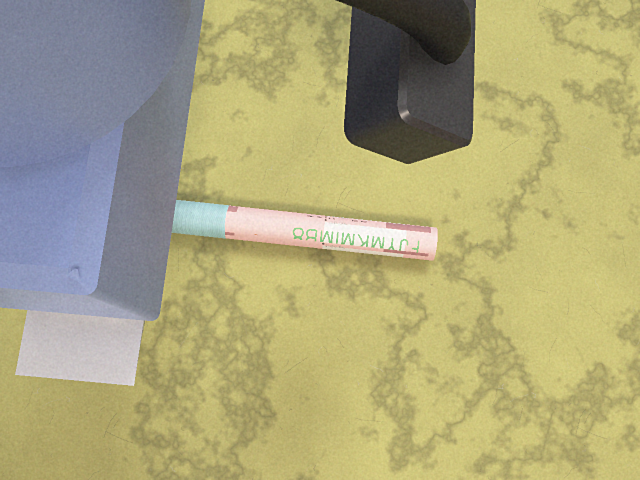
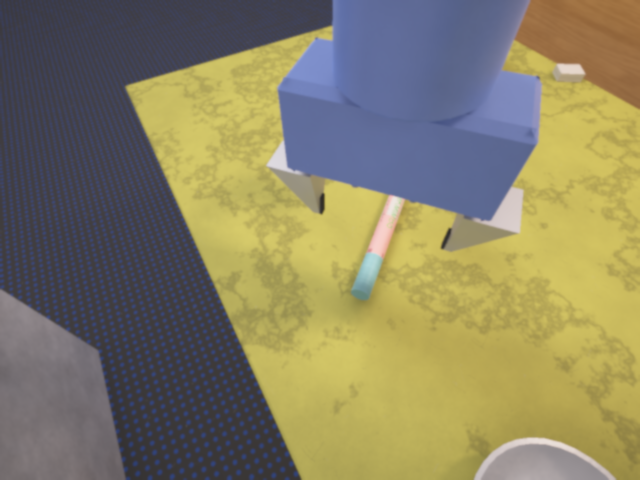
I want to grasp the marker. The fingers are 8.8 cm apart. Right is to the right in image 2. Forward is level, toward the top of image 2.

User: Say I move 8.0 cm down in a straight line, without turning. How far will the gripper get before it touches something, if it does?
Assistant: About 7.6 cm
